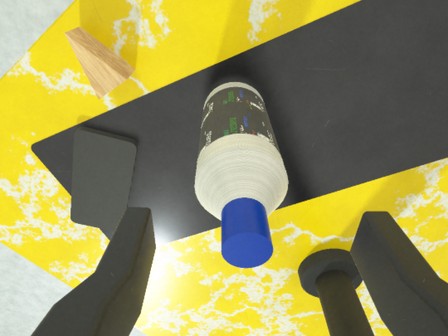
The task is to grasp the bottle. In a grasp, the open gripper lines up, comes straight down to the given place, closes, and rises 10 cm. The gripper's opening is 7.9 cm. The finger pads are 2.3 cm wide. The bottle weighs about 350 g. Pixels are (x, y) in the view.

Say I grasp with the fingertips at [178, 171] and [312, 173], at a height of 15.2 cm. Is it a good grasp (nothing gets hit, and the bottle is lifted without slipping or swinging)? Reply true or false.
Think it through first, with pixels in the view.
Way in: clear.
The fingers overlap it by 0.5 cm from their tips.
They meet a corner or a slope.
That's too steep for friction to hold.
Answer: false
